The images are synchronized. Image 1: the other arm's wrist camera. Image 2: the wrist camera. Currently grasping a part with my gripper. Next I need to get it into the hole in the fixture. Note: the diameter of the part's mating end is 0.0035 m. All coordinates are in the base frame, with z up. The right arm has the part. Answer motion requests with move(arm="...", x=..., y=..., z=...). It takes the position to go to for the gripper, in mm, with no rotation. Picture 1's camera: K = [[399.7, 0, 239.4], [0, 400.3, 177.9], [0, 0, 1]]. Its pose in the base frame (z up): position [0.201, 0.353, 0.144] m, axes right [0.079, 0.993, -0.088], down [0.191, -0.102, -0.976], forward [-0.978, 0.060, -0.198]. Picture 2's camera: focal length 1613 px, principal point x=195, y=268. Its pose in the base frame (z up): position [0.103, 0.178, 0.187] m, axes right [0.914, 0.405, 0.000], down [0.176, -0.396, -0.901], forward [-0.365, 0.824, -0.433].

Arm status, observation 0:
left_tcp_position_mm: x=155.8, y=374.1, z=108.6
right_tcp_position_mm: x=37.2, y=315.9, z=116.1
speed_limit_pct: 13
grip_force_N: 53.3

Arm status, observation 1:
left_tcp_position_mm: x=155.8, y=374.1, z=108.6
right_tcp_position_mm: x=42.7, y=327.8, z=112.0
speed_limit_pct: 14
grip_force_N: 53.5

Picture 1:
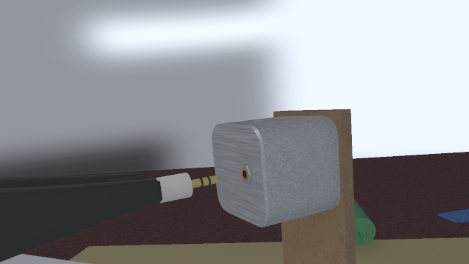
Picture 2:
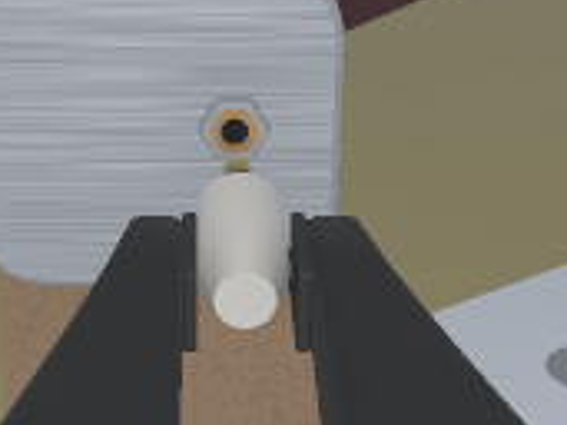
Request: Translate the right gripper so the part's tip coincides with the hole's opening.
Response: move(arm="right", x=37.3, y=339.9, z=111.9)
